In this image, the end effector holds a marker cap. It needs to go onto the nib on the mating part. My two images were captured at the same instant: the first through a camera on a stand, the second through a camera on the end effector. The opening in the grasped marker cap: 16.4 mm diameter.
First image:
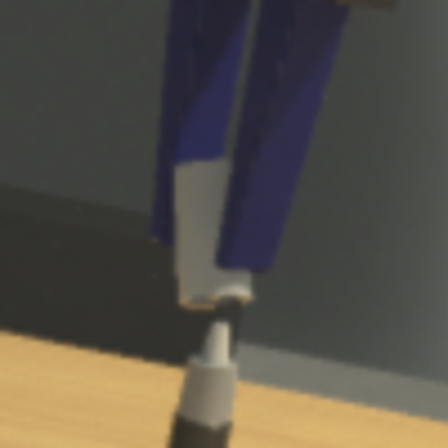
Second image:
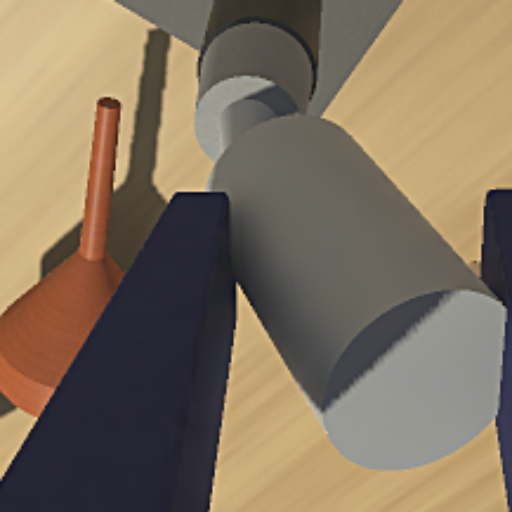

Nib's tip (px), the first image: (220, 325)
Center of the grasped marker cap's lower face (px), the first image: (215, 301)
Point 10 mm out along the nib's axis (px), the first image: (227, 289)
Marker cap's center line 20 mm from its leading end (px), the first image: (212, 228)
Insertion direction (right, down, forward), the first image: [-0.18, 0.98, -0.04]
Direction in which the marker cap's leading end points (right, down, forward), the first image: [0.09, 0.94, -0.32]
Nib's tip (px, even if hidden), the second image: (242, 165)
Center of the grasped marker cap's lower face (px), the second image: (285, 194)
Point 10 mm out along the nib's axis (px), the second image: (235, 209)
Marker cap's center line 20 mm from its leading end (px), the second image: (351, 284)
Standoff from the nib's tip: 5.5 mm
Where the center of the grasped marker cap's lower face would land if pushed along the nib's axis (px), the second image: (288, 170)
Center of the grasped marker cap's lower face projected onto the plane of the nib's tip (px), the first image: (211, 320)
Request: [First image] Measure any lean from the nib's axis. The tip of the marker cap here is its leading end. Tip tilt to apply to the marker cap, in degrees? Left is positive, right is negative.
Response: +13.3°
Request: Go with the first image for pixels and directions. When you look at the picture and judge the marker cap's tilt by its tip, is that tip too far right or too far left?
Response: The tip is too far right.
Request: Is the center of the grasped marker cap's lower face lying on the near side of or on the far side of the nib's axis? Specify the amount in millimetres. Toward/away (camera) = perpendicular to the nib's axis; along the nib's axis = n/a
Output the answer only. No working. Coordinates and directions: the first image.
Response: 4.9 mm to the far side
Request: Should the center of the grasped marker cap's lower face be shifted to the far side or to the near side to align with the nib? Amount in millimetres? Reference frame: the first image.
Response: 4.9 mm to the near side
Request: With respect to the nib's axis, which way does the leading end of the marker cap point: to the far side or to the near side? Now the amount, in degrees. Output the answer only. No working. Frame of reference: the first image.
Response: 18.4 degrees to the near side
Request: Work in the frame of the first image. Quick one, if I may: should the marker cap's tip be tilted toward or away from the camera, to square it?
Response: Away
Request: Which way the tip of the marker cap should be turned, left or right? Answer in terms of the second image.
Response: It should be turned to the right.
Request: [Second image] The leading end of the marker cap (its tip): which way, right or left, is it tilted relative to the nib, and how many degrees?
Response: Left, 22.2°
